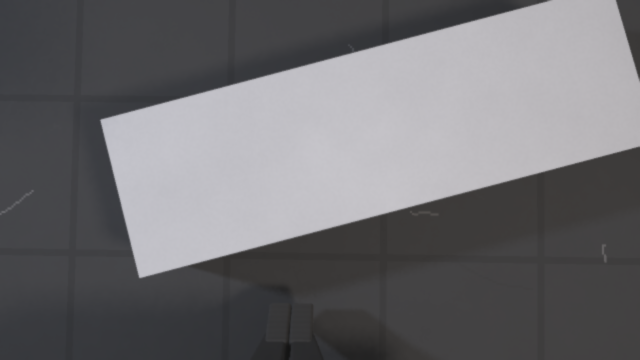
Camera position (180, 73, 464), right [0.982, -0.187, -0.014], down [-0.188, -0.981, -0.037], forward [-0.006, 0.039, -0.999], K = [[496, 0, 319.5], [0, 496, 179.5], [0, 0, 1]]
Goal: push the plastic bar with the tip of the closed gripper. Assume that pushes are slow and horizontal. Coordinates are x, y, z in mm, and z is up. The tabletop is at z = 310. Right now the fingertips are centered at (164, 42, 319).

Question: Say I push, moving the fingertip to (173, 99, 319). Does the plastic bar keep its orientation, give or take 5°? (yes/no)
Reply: no

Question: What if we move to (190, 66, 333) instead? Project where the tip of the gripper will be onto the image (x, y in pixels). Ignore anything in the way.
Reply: (367, 216)
